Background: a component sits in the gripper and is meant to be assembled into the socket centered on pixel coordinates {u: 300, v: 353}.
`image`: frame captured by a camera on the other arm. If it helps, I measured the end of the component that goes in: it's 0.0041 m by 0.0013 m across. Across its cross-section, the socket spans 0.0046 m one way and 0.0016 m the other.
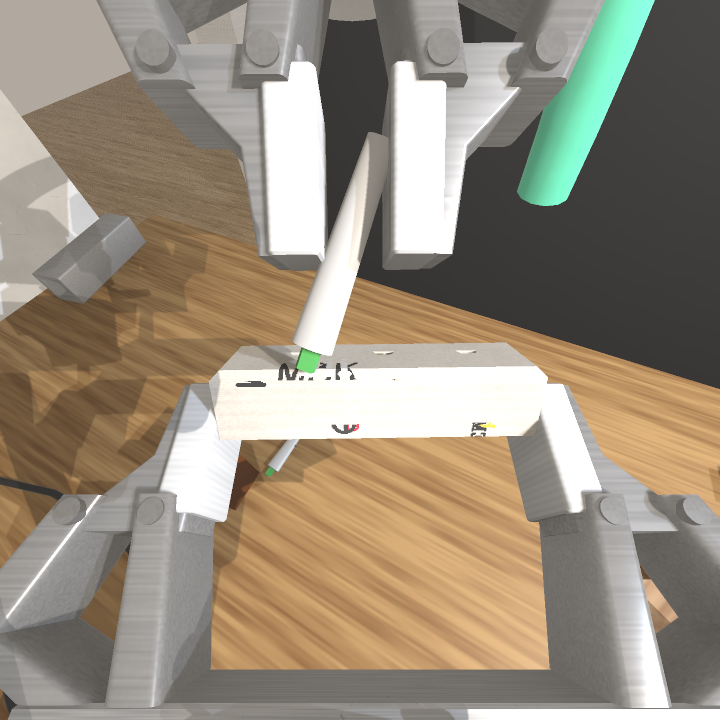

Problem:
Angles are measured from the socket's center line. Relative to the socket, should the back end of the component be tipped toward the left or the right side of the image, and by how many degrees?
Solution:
Toward the left side, 21 degrees
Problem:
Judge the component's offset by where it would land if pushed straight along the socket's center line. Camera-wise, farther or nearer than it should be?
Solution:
Nearer
